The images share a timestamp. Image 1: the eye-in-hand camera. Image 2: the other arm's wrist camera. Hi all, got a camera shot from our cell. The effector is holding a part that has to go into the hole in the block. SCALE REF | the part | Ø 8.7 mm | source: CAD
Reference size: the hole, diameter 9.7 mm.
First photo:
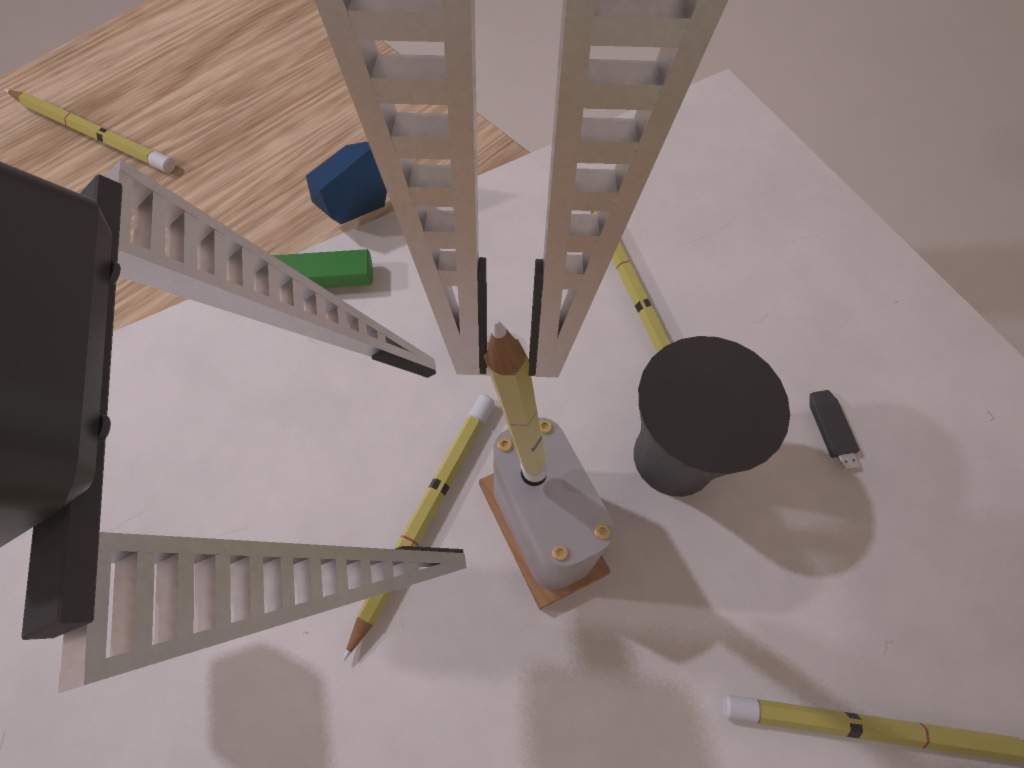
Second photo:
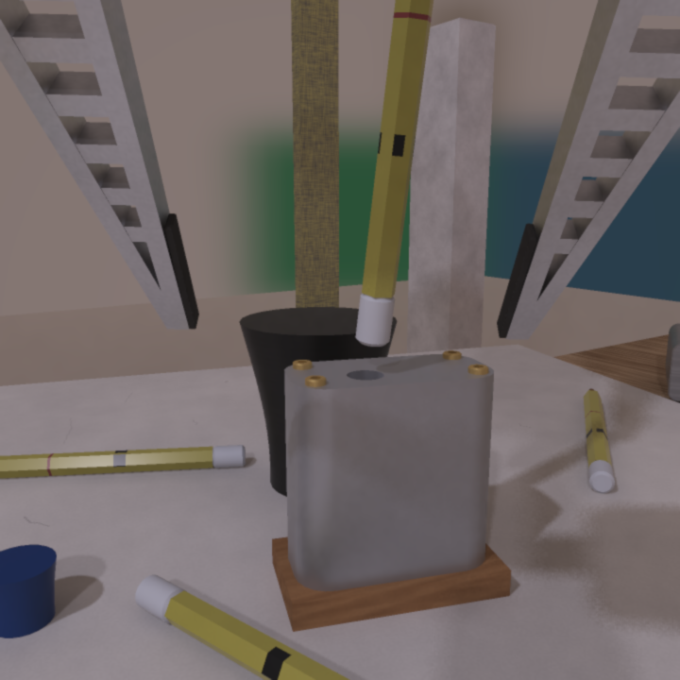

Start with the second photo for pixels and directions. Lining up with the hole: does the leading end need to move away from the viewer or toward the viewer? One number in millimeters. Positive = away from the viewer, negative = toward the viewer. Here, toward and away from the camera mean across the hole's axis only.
0

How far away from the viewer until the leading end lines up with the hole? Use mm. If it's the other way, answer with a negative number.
0

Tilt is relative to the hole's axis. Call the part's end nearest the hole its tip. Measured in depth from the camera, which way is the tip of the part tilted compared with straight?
Away from the camera

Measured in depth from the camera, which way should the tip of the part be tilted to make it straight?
Toward the camera

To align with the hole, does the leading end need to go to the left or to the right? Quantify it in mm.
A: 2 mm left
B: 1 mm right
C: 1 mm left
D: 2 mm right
A

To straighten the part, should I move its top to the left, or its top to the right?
Top to the left
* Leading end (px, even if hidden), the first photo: [535, 470]
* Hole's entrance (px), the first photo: [534, 473]
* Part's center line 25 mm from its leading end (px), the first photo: [531, 454]
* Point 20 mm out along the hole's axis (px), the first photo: [536, 454]
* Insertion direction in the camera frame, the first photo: [0.00, 0.44, 0.90]
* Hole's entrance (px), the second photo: [365, 375]
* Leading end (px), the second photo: [372, 342]
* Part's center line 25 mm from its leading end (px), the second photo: [384, 246]
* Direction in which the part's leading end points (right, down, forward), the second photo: [-0.10, 0.94, 0.33]
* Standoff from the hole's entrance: 9 mm
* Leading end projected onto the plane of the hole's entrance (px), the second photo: [371, 375]
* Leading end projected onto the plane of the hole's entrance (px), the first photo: [533, 477]
